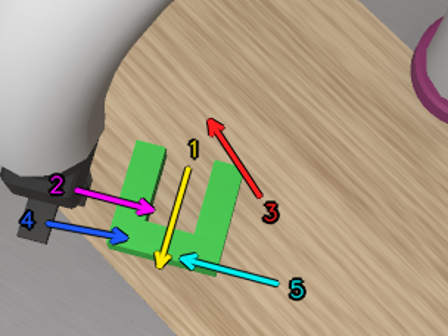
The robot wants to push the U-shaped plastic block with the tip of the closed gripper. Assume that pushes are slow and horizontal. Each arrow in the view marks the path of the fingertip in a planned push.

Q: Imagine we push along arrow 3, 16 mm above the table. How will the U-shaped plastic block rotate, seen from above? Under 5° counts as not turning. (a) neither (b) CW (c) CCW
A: c
